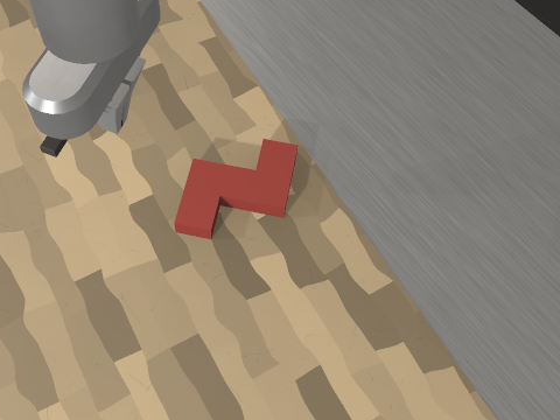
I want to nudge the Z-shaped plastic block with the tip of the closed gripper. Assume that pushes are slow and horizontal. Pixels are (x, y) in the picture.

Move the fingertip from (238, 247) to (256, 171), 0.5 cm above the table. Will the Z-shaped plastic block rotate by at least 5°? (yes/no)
yes
